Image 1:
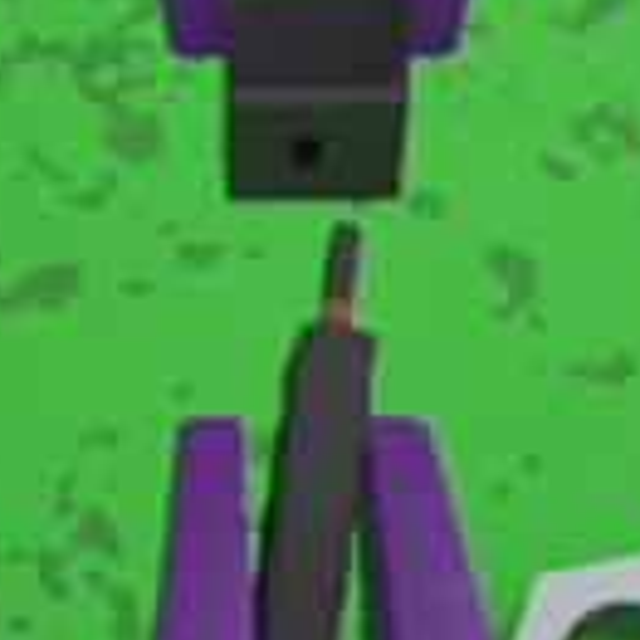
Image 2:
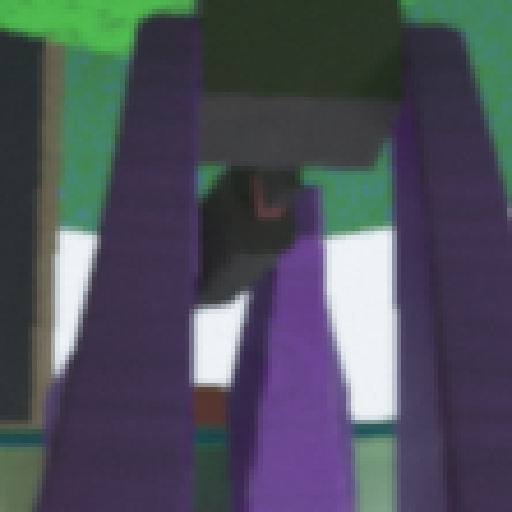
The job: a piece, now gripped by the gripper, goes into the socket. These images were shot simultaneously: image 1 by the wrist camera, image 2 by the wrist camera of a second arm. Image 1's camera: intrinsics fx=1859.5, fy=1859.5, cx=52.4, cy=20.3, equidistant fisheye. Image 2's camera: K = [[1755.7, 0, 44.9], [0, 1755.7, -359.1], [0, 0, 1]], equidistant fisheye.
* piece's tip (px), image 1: (344, 234)
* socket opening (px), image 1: (307, 153)
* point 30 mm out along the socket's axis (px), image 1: (312, 474)
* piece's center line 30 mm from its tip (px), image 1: (297, 595)
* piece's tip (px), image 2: (290, 170)
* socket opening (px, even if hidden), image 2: (272, 91)
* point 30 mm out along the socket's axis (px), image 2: (242, 206)
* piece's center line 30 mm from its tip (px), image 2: (221, 248)
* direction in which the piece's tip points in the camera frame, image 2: [0.11, -0.54, -0.84]
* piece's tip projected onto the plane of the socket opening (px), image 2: (304, 126)
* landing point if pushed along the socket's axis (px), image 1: (340, 129)
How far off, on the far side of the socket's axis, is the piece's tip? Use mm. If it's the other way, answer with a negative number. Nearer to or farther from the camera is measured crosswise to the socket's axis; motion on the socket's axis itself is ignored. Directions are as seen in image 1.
-2.9
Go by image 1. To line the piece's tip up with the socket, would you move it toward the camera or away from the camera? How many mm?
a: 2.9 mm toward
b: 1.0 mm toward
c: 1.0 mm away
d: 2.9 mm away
d
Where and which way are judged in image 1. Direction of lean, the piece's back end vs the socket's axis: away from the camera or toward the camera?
away
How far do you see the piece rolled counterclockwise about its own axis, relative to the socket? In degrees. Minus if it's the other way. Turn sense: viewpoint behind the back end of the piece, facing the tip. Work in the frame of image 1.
-10
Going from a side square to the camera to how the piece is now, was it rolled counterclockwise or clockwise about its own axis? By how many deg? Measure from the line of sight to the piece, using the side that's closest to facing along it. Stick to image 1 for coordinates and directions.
Unclear from this view: probably between 42° clockwise and 0°. A closer look or another angle would help.
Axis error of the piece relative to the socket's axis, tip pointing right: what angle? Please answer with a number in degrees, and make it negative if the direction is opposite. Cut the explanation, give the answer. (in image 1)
7
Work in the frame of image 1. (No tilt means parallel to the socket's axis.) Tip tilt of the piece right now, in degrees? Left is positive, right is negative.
-7°
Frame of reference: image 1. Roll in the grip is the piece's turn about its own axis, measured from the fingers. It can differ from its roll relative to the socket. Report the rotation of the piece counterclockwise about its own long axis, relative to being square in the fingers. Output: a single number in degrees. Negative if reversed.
-5
